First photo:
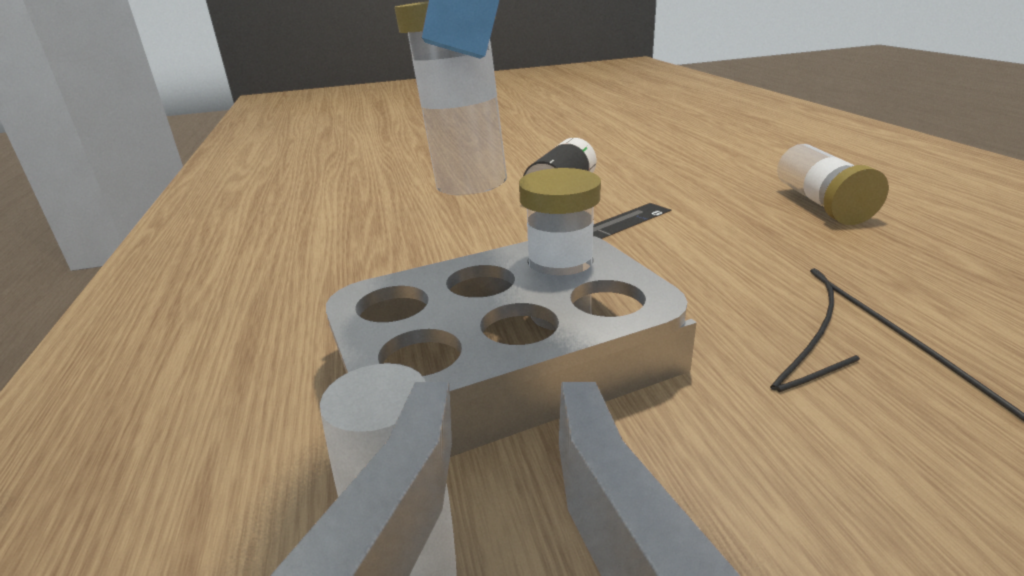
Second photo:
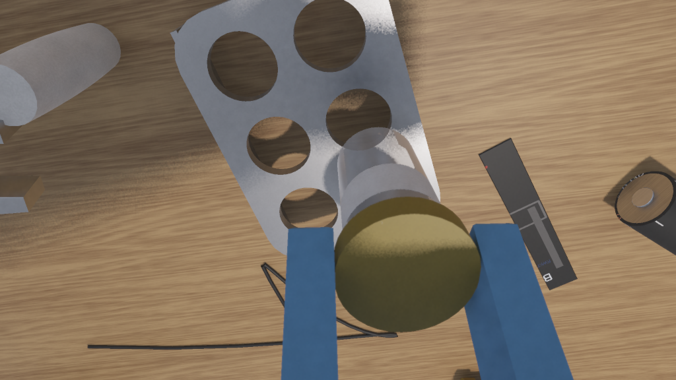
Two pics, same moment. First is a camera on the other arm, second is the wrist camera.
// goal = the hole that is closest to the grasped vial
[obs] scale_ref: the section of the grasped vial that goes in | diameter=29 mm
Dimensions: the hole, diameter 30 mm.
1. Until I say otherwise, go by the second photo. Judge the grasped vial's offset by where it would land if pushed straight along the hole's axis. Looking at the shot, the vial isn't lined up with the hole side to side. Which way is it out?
Right

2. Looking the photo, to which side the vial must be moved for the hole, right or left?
Left

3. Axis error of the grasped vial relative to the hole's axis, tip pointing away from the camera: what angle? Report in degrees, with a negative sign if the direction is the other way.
+4

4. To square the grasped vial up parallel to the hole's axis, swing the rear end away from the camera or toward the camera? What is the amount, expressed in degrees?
Away, 4°
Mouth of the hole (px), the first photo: [480, 280]
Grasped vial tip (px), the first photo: [472, 184]
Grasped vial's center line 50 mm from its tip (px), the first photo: [451, 52]
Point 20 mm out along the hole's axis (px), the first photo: [476, 238]
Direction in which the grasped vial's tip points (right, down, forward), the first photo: [0.12, 0.87, 0.47]
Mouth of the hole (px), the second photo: [358, 120]
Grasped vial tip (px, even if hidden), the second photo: [376, 163]
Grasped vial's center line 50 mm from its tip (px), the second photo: [396, 237]
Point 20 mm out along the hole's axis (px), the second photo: [361, 139]
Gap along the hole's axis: 42.0 mm
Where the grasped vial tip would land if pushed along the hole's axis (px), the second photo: [368, 120]
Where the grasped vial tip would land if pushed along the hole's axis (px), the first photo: [479, 275]
